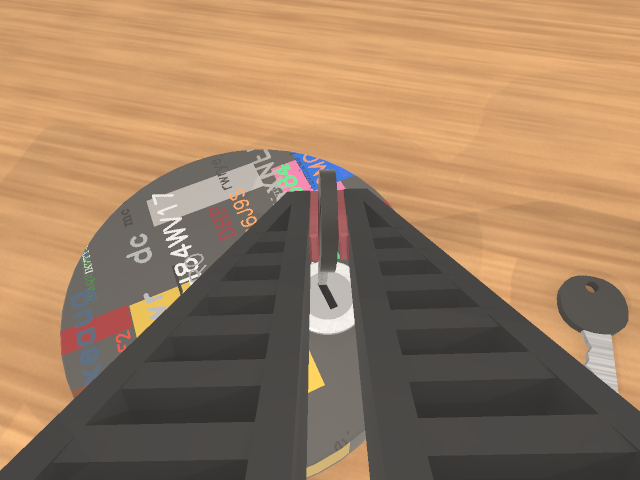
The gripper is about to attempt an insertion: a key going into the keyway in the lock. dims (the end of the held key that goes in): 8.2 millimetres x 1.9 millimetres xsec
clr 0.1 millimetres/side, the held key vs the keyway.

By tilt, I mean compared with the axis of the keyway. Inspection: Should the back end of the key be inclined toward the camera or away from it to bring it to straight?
The back end should be inclined 9° away from the camera.
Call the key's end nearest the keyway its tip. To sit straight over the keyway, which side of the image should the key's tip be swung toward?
Right
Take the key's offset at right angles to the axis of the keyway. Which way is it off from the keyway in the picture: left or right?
Left
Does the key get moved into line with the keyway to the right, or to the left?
right
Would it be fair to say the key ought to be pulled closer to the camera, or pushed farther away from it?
pulled
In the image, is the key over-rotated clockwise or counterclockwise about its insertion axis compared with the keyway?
clockwise
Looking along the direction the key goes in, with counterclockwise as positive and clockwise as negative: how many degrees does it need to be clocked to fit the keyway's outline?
23°
